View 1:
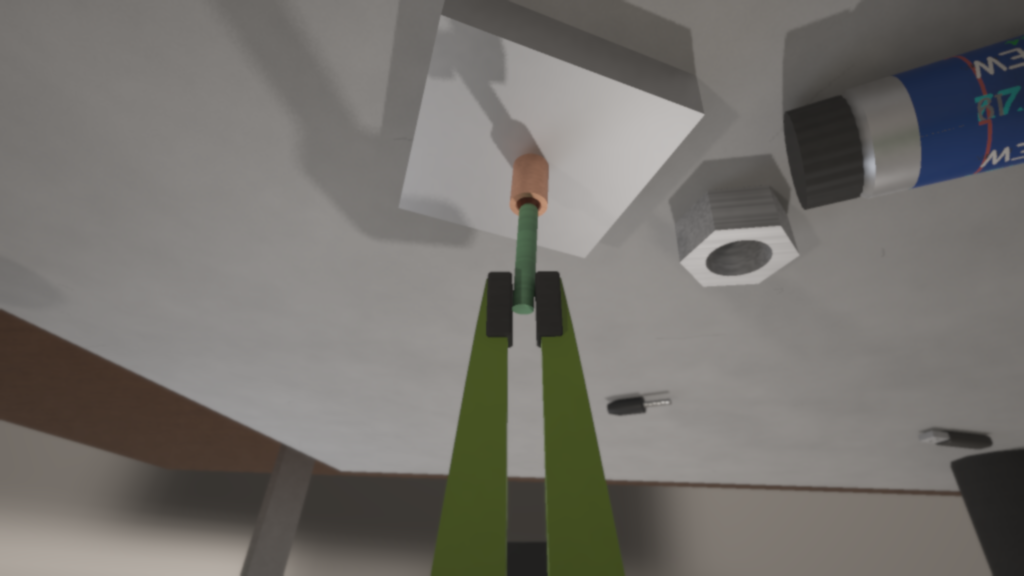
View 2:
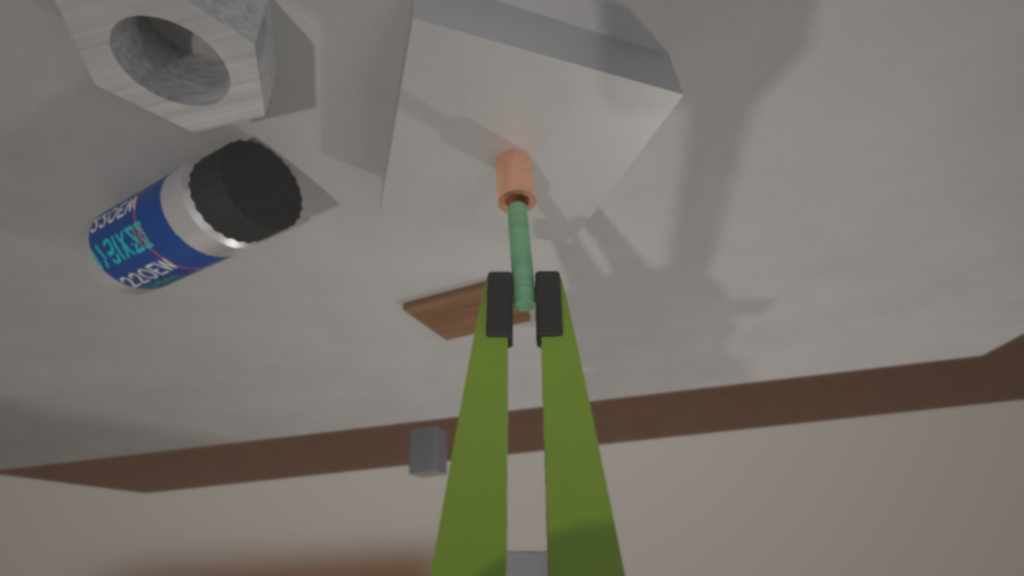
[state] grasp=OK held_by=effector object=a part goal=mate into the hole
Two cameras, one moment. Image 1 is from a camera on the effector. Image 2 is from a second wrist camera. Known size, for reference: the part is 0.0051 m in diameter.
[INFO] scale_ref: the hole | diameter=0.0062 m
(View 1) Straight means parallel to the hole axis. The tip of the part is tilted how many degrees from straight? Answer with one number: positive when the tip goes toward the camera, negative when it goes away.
+2°

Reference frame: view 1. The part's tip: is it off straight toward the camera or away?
Toward, by 2°.

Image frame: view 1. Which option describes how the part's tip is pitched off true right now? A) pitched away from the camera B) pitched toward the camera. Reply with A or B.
B
